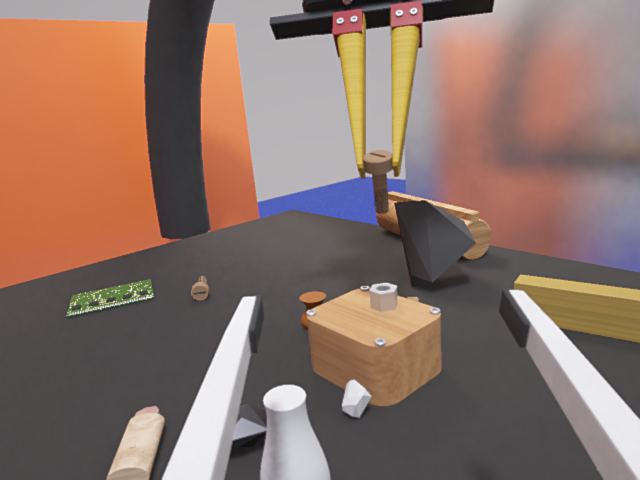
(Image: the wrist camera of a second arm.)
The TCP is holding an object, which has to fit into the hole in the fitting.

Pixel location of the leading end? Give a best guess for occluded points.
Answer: [382, 210]

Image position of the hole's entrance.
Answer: [383, 288]

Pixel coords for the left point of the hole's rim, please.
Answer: [375, 288]

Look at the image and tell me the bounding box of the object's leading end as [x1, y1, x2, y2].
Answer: [375, 207, 389, 214]

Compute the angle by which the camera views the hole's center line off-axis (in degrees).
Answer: 67°

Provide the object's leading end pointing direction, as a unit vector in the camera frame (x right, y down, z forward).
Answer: [0.15, 0.84, 0.53]

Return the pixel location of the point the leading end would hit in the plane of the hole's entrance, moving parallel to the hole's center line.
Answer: [386, 291]

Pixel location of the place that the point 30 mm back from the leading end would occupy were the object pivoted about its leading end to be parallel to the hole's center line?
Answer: [379, 156]

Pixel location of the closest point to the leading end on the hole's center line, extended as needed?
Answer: [378, 208]

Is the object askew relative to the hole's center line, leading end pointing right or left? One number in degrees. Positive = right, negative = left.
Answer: +1

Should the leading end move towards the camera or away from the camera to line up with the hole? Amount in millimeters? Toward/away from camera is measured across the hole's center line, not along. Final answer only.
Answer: away, 5.9 mm

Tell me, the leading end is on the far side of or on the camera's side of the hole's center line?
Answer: camera's side

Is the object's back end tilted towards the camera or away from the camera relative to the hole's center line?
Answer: towards

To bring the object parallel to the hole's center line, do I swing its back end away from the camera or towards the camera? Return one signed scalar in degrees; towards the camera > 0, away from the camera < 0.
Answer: -16

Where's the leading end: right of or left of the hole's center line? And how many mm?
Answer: right, 1.9 mm

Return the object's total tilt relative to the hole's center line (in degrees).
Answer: 16°
